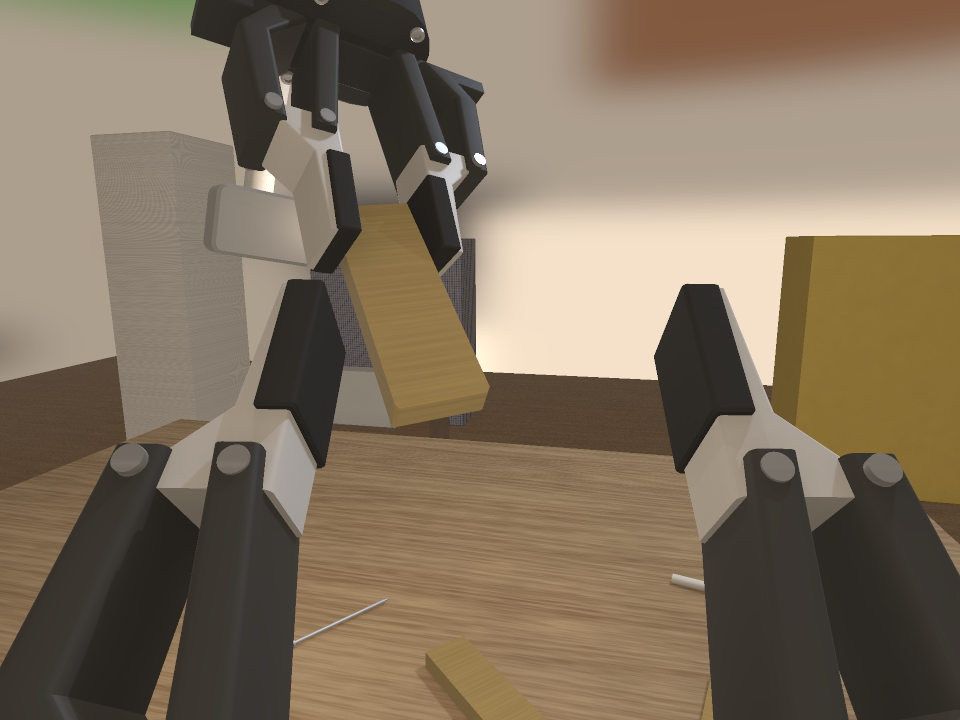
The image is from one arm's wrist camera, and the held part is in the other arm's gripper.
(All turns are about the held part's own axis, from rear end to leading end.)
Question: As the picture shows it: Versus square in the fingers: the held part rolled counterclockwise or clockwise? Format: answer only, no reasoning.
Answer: counterclockwise
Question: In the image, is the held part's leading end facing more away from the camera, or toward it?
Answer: toward
